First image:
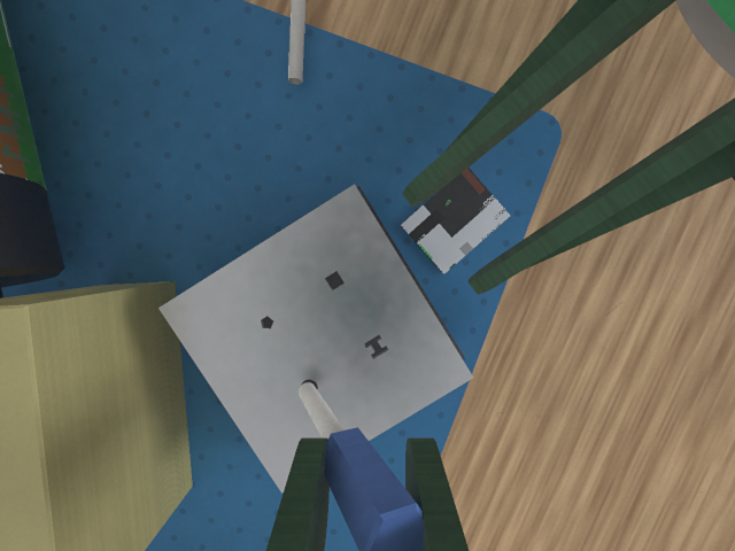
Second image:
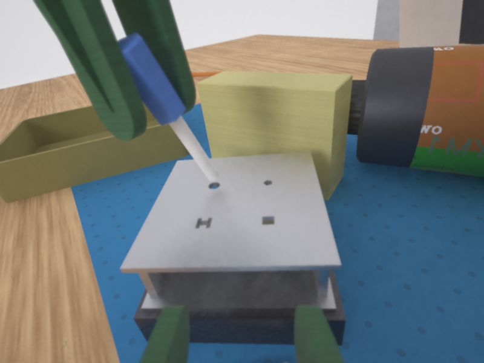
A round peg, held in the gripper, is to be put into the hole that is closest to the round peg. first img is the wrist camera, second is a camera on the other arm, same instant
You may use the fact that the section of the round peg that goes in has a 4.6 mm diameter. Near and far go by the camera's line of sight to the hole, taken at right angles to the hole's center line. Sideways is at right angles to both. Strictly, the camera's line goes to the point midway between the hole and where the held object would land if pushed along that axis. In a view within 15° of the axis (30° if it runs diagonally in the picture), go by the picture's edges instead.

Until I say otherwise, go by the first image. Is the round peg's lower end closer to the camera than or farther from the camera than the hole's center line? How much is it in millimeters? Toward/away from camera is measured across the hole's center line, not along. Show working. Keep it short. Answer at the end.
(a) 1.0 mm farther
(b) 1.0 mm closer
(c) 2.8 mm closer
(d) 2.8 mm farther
The first image: leading end at (307, 391), hole at (309, 387)
The second image: leading end at (213, 176), hole at (214, 185)
Let g be the gap along the axis, d the offset away from the first image's camera, and s the offset to the right in the first image
s ≈ -0.2 mm
In the first image it looks 0.9 mm out along the axis: 0.38 g + 0.92 d = 0.9
In the second image it looks 3.6 mm out along the axis: 0.84 g + 0.52 d - 0.18 s = 3.6
Solving: g = 4.9 mm, d = -1.0 mm
So: b
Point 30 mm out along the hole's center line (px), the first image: (284, 445)
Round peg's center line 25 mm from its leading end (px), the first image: (334, 435)
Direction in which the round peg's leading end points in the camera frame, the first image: [-0.37, -0.07, 0.93]
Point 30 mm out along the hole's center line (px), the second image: (199, 113)
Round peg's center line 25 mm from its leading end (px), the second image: (181, 129)
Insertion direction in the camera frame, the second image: [0.12, 0.83, 0.55]
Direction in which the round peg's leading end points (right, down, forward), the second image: [0.33, 0.58, 0.74]
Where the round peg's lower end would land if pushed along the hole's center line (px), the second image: (215, 186)
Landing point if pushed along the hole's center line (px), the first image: (309, 384)
